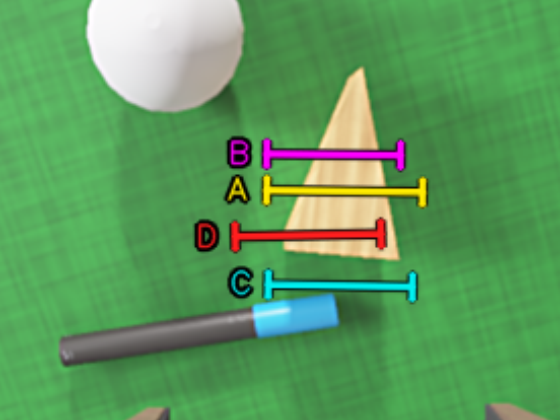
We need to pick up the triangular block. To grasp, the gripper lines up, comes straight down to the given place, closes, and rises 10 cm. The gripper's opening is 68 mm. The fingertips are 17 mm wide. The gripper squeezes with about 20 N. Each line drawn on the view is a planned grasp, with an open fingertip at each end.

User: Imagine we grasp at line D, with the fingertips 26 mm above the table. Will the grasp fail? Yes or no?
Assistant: Yes
